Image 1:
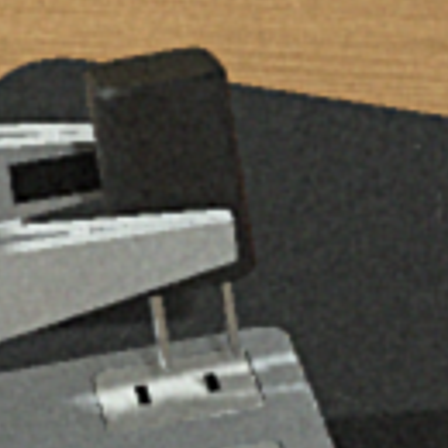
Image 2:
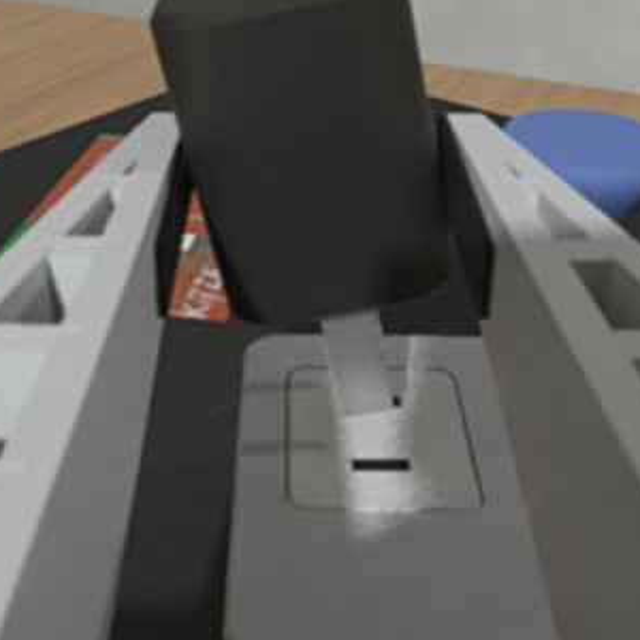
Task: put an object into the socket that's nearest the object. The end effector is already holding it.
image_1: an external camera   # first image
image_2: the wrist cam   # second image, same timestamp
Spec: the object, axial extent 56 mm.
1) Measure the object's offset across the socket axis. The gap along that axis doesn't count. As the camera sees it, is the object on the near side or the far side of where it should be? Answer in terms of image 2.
the far side

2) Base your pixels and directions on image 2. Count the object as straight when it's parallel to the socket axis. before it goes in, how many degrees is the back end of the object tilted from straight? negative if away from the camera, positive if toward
+2°

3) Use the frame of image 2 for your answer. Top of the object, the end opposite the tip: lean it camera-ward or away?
Away

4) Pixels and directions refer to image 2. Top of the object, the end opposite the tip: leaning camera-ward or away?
Camera-ward

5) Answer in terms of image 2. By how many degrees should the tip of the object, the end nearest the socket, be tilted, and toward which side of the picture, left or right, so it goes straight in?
12° to the left

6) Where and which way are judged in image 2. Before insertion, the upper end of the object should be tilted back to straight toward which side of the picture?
Right

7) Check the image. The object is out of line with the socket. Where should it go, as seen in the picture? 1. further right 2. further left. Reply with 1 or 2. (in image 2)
1
